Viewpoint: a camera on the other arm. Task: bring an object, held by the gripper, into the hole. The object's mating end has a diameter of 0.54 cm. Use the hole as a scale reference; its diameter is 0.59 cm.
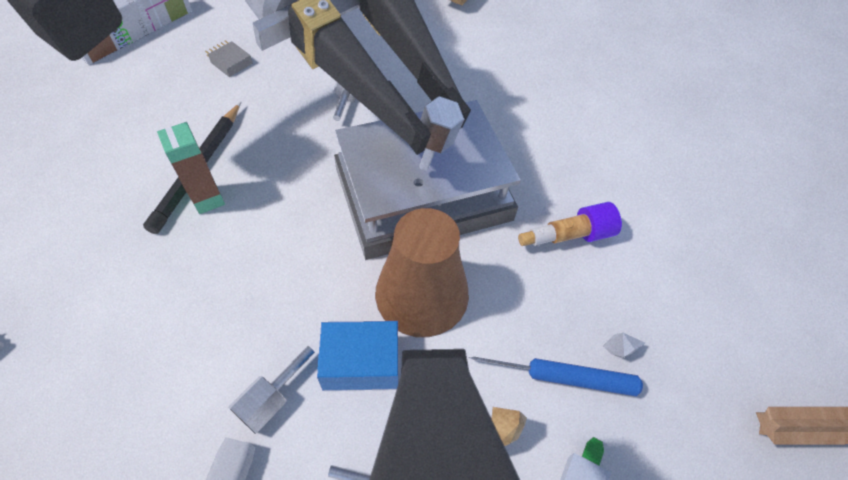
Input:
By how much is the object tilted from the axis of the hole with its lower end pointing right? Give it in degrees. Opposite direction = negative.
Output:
-10

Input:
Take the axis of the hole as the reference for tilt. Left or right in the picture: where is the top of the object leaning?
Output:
Right

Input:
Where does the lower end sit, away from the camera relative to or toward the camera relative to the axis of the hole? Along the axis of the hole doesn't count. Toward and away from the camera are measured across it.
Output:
Away

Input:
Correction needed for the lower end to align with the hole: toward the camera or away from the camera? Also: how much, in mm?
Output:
Toward, 5 mm

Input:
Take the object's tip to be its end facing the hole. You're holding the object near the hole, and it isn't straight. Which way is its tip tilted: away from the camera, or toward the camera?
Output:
away
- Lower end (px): (424, 166)
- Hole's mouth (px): (418, 182)
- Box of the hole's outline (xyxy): [413, 178, 423, 186]
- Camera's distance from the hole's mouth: 29.9 cm
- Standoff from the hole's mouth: 8 mm
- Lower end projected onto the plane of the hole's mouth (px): (423, 175)
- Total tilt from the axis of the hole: 11 deg
